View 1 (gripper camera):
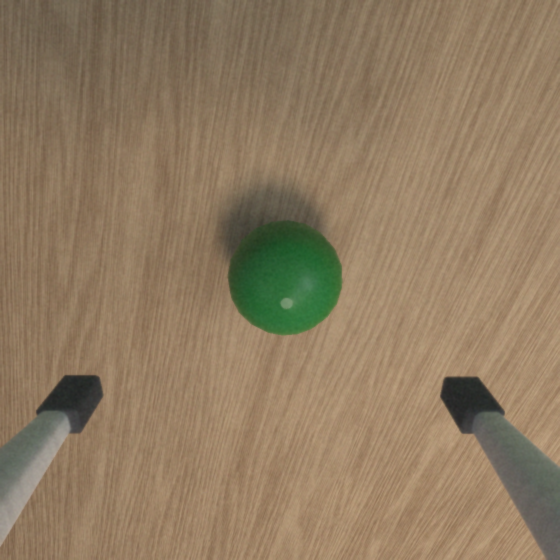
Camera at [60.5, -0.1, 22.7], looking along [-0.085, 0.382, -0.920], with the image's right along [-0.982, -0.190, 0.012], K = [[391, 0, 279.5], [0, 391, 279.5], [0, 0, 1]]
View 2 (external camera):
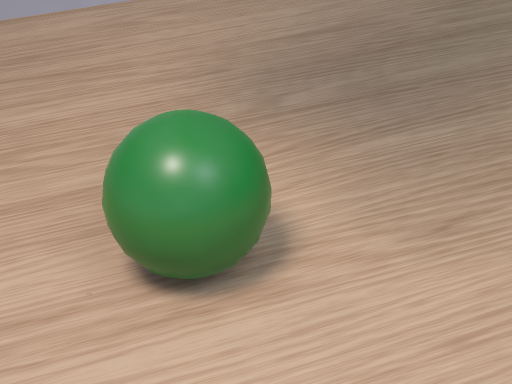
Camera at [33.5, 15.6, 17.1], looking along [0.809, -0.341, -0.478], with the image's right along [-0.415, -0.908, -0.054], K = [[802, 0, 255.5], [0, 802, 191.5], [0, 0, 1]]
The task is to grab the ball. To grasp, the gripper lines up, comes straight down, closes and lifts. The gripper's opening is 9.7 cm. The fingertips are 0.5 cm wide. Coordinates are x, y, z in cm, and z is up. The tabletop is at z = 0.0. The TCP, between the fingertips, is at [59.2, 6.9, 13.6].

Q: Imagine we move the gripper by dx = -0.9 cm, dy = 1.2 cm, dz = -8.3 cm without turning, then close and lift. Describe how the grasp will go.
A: It slips out of the fingers as they lift.

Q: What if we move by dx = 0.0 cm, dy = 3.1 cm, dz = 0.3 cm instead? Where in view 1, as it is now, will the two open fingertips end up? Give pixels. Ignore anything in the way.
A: [96, 472] and [410, 472]

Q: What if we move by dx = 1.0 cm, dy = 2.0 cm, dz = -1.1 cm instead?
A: [84, 410] and [379, 411]
